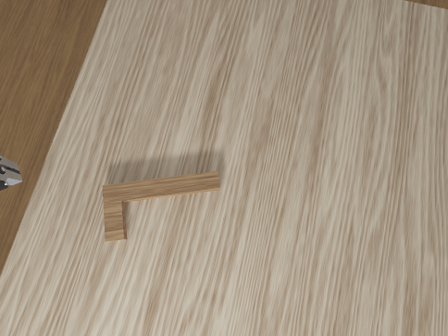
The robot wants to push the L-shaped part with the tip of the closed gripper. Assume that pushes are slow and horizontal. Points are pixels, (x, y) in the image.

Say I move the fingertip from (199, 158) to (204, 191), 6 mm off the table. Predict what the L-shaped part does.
It slides, and turns clockwise by about 20° (seen from above).
